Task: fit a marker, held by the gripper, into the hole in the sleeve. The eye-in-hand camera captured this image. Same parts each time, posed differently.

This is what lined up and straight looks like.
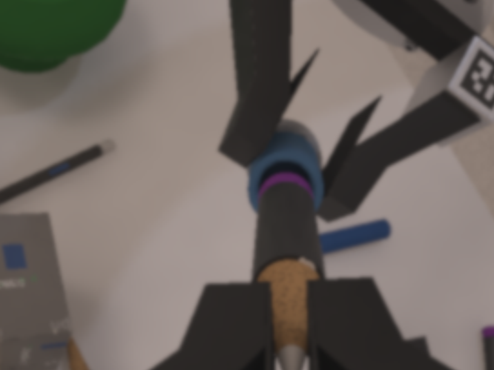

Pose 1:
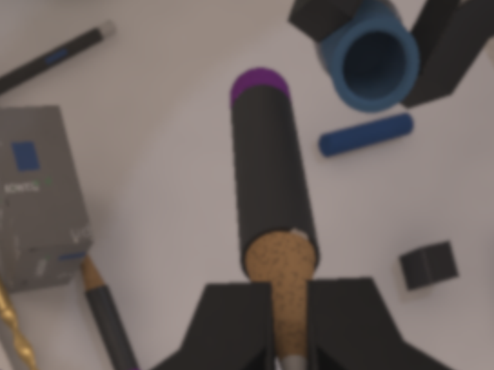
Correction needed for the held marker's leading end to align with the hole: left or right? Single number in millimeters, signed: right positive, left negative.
27
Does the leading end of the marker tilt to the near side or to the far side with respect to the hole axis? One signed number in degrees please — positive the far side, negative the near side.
-11
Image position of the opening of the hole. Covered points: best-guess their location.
(374, 67)
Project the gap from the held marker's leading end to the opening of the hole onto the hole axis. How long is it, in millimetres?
4 mm

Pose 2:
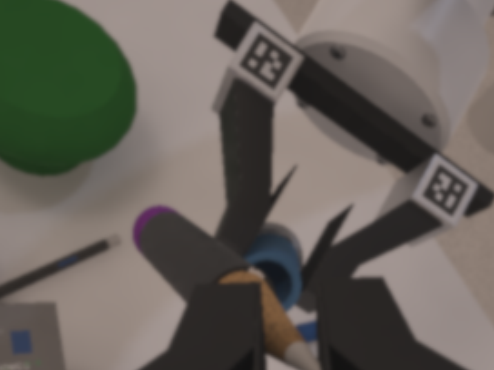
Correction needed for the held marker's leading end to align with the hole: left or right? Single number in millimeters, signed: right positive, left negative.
27
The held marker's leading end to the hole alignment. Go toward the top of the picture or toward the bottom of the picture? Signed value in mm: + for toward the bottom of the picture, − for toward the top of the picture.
20
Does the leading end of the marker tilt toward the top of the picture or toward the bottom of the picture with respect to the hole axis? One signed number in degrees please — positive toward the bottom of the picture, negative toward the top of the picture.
-2
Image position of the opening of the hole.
(267, 285)
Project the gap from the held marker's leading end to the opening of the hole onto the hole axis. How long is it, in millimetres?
22 mm

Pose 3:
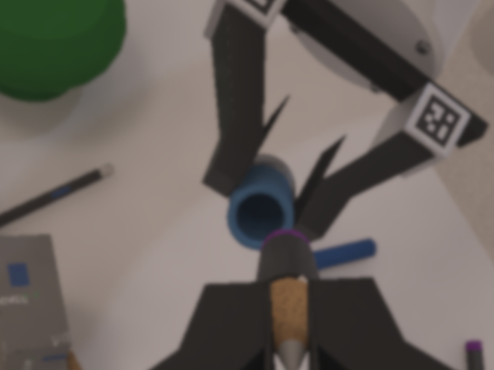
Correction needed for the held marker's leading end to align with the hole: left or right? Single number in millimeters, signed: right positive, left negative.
-8
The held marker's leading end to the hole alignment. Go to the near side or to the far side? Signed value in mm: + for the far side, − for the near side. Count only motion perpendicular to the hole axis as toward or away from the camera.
-1
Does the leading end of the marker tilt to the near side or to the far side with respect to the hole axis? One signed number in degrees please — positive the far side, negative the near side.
9
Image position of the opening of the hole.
(260, 218)
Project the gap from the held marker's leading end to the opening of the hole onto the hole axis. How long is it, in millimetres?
28 mm

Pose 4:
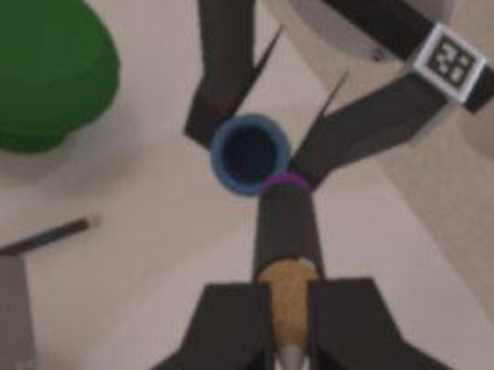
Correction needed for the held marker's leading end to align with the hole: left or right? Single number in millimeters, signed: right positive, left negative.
-9
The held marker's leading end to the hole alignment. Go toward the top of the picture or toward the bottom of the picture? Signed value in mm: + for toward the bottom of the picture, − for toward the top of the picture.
-10
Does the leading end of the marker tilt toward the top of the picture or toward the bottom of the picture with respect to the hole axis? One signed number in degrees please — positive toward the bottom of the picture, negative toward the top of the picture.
-12
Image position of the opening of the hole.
(249, 156)
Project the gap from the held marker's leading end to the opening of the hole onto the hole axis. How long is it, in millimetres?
Can't tell exactly from nearly end-on: probably 0 to 8 mm. A look from the side would help.

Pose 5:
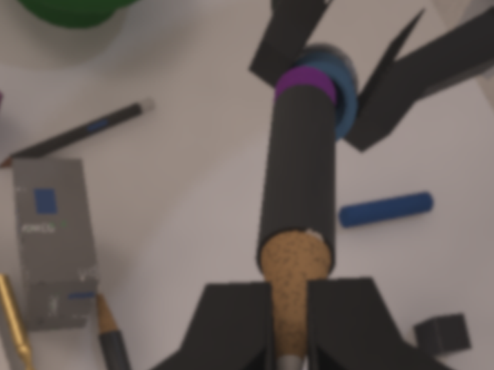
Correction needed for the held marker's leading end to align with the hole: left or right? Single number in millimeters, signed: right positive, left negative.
2
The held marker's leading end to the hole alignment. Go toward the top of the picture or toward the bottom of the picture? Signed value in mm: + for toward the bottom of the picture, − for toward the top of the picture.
5
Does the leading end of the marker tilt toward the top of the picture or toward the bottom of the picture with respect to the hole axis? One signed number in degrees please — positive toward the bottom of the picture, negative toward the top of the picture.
-19
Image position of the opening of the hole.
(316, 107)
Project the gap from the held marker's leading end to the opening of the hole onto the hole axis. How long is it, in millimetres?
Can't tell exactly from nearly end-on: probably 0 to 18 mm. A look from the side would help.

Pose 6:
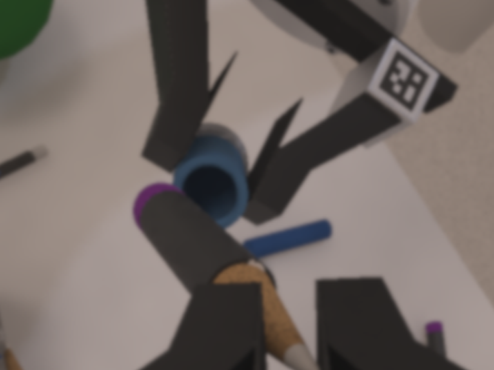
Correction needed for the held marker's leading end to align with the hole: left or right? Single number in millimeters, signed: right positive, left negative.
12
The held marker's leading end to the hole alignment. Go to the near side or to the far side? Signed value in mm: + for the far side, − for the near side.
-3
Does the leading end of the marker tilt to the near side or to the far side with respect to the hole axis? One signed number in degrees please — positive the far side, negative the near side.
5
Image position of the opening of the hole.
(209, 194)
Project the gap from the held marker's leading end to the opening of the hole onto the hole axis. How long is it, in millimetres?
12 mm
